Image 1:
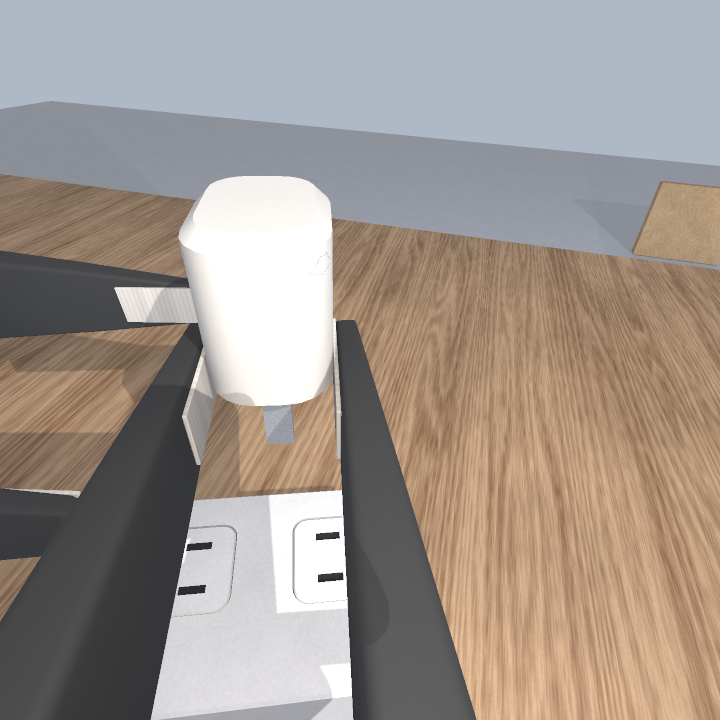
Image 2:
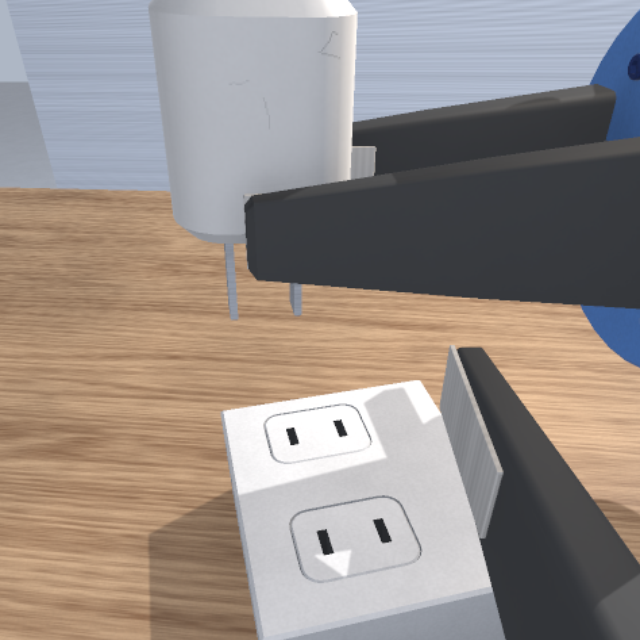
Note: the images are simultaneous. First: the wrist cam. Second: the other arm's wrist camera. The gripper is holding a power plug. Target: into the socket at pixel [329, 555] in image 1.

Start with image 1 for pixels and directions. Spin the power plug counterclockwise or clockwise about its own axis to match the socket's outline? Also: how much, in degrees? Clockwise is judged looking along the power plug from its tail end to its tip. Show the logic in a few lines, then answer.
Across its tip, its midline runs from [270, 422] to [295, 421]
Matched to the socket, that would run from [270, 423] to [295, 421]
So it's rolled about 2° clockwise
Answer: Counterclockwise, 2°
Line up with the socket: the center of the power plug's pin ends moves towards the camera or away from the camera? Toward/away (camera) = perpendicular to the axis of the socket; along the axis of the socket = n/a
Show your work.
Image 1: tip at [282, 422], socket at [329, 555]
Image 2: tip at [264, 311], socket at [316, 432]
Let g be the gap along the axis, d the offset away from image 1's camera, and s the offset to the right in image 1
s ≈ -10.9 mm
In image 1 it looks 30.9 mm out along the axis: 0.51 g + 0.86 d + 0.06 s = 30.9
In image 2 it looks 25.1 mm out along the axis: 0.78 g - 0.12 d + 0.61 s = 25.1
Solving: g = 42.5 mm, d = 11.5 mm
Answer: Towards
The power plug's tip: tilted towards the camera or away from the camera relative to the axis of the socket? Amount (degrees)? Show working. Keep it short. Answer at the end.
Tip at [282, 422]
50 mm back along its center line: [262, 232]
If it were straight, that would be at [267, 227]
The difference has a component of 4.9 px towards the camera
At about 2.02 px/mm, that's 4.9 / 2.02 = 2.4 mm
Its tail end leans asin(2.4 / 50) = 3° that way, so its tip points away from the camera
Answer: Away, 3°
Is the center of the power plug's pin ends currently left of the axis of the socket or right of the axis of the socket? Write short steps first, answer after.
Tip at [282, 422], socket at [329, 555]
Gap along the axis ≈ 42.4 mm
Pushed straight in, it lands at [290, 523]
Its miss has a component of 37.3 px left
Scale that way ≈ 3.41 px/mm
Offset = 37.3 / 3.41 = 10.9 mm
Answer: Left
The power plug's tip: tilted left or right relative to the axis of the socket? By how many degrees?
Right, 1°
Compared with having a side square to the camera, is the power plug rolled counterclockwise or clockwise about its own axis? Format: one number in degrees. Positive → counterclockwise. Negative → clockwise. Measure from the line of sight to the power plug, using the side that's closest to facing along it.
-8
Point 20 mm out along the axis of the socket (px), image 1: [329, 513]
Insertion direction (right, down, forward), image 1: [-0.04, 0.80, 0.59]
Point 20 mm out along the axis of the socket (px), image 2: [313, 367]
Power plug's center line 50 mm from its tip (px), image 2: [254, 30]
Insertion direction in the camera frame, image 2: [0.02, 0.81, 0.59]
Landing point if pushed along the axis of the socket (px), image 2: [279, 467]
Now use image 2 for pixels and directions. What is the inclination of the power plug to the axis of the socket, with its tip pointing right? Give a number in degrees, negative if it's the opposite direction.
-3
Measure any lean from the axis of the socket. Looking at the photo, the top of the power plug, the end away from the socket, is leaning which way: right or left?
right
